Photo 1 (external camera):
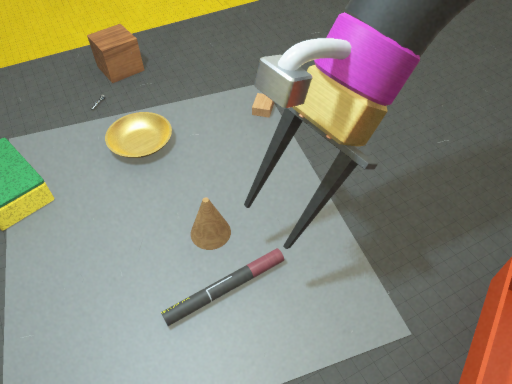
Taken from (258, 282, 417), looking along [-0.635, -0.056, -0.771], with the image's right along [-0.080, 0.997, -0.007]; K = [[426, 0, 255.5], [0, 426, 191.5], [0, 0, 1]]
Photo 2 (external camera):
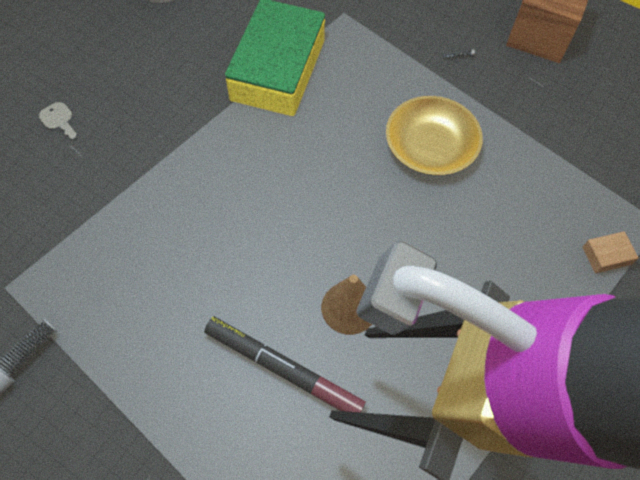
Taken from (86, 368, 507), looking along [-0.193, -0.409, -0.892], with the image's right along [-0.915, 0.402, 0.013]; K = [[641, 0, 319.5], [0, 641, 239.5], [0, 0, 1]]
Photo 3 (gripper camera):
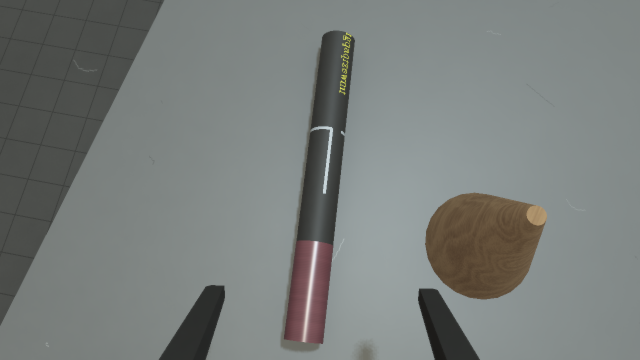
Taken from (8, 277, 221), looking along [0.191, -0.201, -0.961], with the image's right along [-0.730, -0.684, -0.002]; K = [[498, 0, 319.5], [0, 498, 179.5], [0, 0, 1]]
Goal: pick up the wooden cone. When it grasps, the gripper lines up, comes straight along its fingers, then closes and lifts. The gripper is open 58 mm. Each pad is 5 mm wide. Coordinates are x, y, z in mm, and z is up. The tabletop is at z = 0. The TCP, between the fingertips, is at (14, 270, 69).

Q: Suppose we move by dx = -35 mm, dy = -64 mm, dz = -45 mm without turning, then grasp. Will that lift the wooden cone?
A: Yes

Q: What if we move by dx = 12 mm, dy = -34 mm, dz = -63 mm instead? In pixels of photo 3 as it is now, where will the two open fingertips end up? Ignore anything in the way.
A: (289, 223) and (421, 225)

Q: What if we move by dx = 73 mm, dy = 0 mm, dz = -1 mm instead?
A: (72, 137) and (248, 139)
